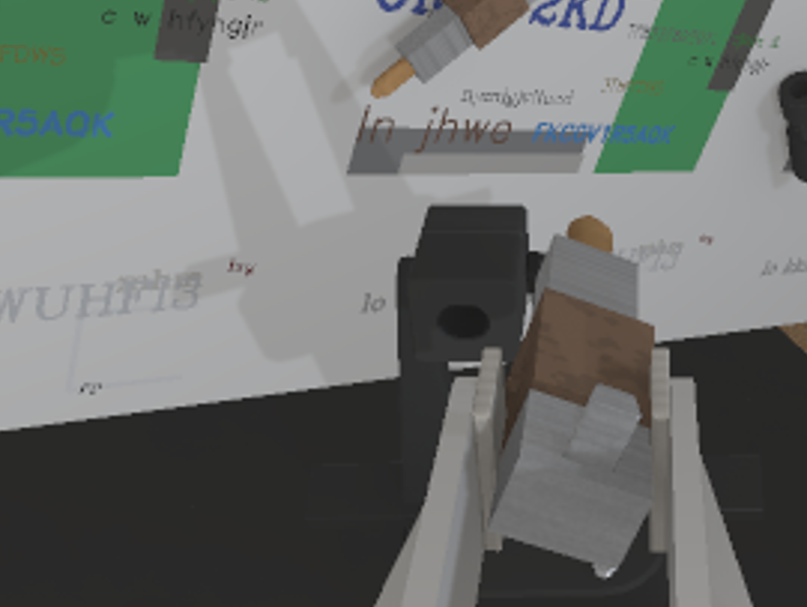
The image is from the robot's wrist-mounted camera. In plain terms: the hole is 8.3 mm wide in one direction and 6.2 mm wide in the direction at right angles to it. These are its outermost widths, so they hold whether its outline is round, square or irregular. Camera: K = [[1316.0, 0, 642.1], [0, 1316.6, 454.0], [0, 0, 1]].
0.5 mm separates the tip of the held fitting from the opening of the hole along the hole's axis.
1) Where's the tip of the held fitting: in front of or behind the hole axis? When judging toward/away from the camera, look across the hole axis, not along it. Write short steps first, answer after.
Leading end at (590, 223), hole at (463, 322)
Gap along the axis ≈ 0.5 mm
Pushed straight in, it lands at (590, 221)
Its miss has a component of 120.1 px toward the viewer
Scale that way ≈ 5.31 px/mm
Offset = 120.1 / 5.31 = 22.6 mm
Final answer: in front

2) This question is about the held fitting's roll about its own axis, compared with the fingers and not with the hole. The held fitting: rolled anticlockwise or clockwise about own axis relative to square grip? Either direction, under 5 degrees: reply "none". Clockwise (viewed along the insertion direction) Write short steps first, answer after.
Across its leading end, its midline runs from (580, 219) to (600, 226)
Square in the fingers, that would run from (580, 223) to (600, 223)
So it's rolled about 22° clockwise
Final answer: clockwise

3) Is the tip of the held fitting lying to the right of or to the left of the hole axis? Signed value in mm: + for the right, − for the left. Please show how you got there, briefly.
Leading end at (590, 223), hole at (463, 322)
Gap along the axis ≈ 0.5 mm
Pushed straight in, it lands at (590, 221)
Its miss has a component of 111.1 px to the right
Scale that way ≈ 6.09 px/mm
Offset = 111.1 / 6.09 = 18.2 mm
Final answer: 18.2

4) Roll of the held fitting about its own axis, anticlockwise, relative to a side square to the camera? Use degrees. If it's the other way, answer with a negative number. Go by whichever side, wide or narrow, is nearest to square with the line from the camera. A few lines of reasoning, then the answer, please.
Across its leading end, its midline runs from (580, 219) to (600, 226)
Square to the camera, that would run from (580, 222) to (600, 223)
So it's rolled about 17° clockwise
Final answer: -17

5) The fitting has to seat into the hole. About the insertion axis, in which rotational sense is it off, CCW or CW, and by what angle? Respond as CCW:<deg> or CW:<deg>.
CW:22

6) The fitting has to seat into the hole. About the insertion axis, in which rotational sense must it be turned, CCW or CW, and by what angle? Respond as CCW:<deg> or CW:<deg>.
CCW:22
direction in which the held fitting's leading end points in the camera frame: [0.00, -0.60, 0.80]
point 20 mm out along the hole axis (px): (449, 389)
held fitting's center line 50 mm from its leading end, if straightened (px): (577, 399)
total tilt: 0 degrees
